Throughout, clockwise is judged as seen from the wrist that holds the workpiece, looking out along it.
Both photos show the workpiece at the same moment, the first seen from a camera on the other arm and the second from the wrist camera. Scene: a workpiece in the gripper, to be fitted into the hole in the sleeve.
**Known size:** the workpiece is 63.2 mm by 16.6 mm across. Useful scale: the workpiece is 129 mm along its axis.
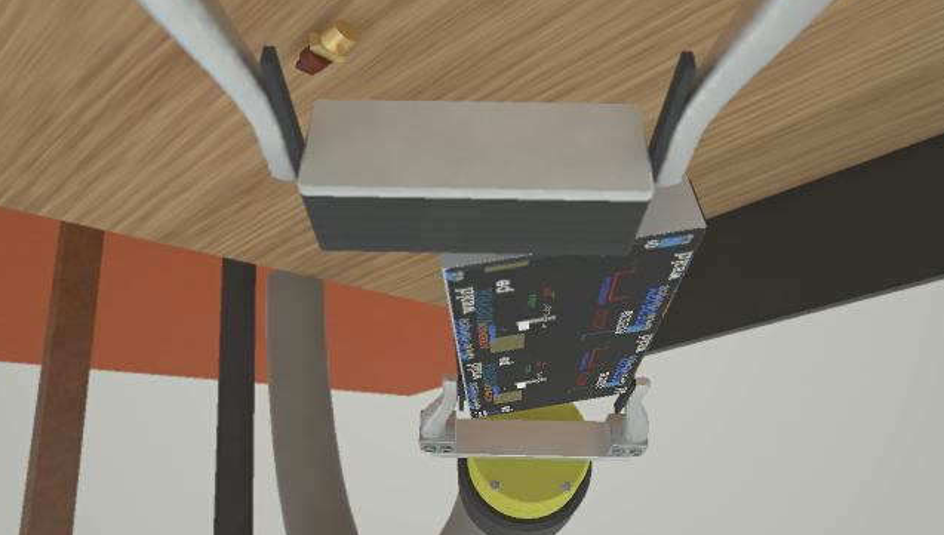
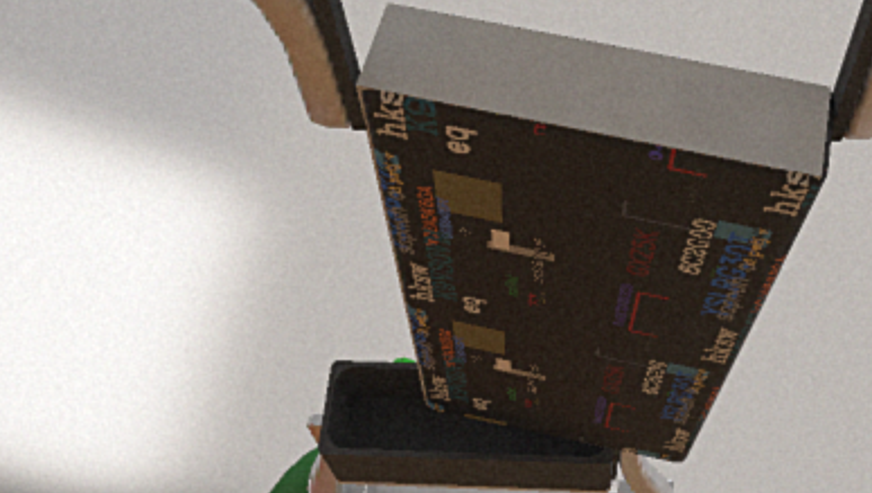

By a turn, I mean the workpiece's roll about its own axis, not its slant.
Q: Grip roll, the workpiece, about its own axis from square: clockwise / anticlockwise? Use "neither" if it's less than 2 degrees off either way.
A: Clockwise
